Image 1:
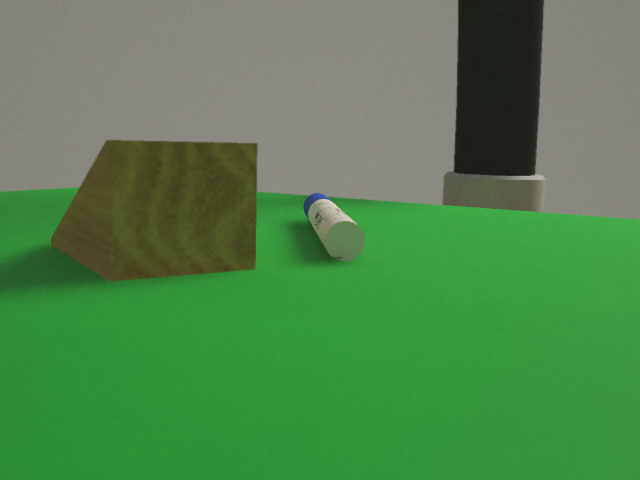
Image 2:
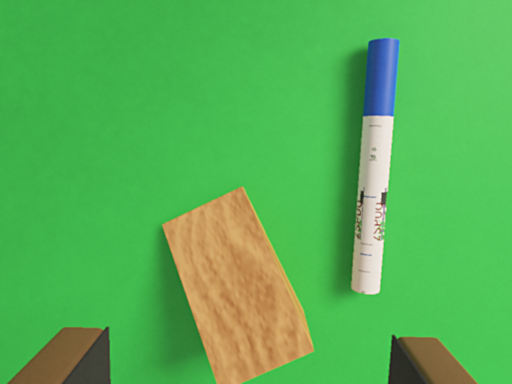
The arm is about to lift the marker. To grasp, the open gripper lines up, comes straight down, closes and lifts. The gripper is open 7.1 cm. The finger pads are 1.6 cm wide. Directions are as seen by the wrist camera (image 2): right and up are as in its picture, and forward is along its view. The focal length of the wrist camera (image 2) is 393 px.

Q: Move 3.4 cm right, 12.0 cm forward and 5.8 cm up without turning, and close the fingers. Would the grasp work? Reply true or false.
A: false

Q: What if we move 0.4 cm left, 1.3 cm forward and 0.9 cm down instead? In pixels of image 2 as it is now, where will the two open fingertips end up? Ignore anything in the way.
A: (114, 366) and (360, 373)

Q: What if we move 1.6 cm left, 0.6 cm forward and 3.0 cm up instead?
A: (59, 234) and (323, 242)
